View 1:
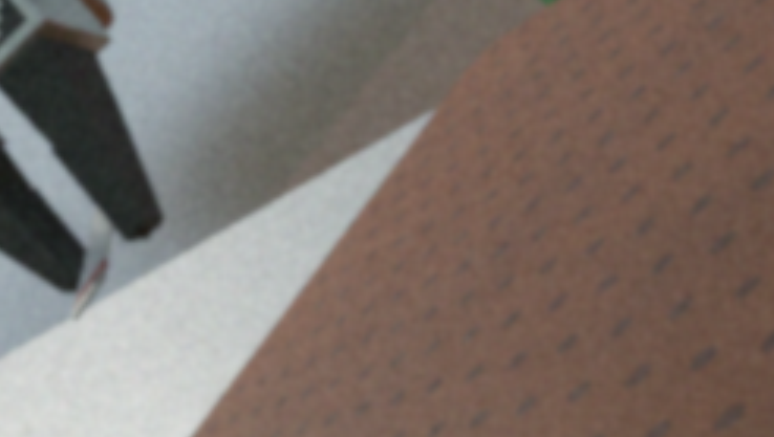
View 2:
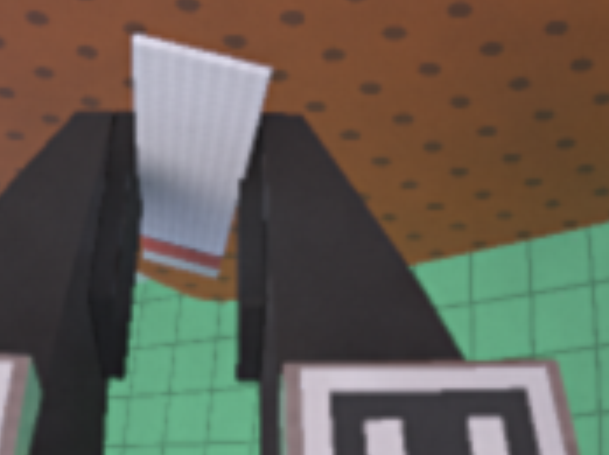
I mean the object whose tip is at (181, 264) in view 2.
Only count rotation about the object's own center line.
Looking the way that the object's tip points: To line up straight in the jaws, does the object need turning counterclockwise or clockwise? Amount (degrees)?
13.5° counterclockwise
